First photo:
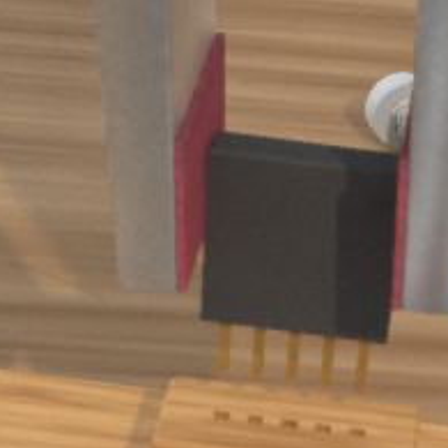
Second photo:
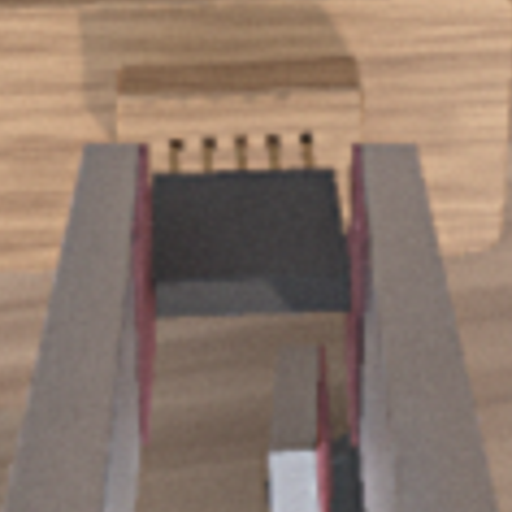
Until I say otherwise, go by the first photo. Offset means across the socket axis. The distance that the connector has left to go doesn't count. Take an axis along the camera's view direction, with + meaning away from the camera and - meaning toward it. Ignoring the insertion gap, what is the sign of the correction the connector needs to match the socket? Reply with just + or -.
-
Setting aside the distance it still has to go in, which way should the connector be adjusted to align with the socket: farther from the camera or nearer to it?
Nearer
